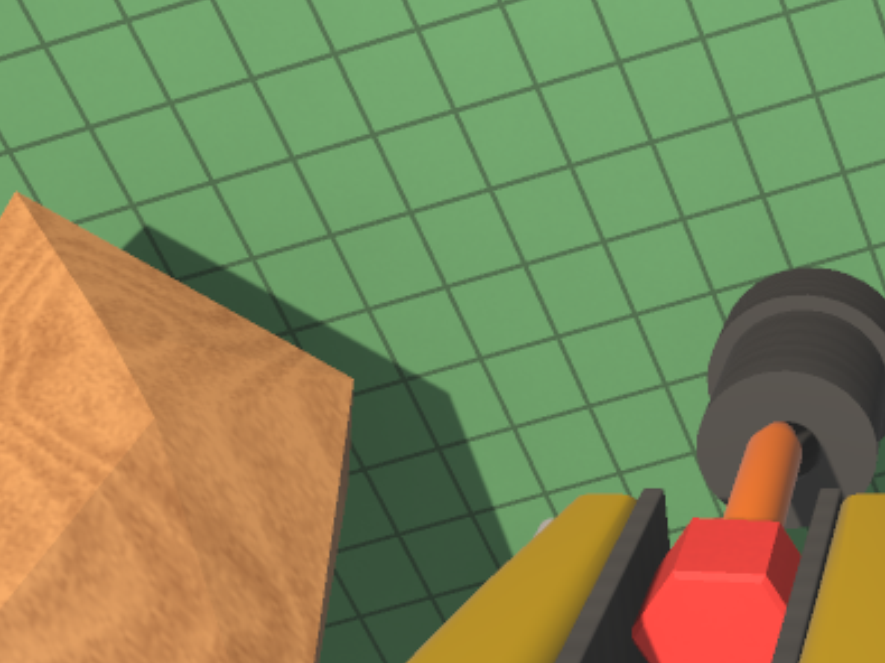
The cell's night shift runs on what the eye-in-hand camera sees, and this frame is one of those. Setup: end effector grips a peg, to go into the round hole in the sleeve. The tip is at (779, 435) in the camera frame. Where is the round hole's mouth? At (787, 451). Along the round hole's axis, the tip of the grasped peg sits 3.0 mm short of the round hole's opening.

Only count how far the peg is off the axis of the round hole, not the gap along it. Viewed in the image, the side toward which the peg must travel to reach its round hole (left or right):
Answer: Right

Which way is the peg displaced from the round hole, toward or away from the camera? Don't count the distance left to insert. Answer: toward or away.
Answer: toward

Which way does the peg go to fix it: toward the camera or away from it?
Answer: Away from the camera, 4 mm.
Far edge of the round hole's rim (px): (779, 478)
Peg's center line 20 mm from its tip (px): (746, 545)
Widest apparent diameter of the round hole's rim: 65 px
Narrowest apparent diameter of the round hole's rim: 56 px
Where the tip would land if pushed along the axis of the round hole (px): (783, 421)
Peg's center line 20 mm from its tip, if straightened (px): (746, 545)
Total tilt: 0 degrees
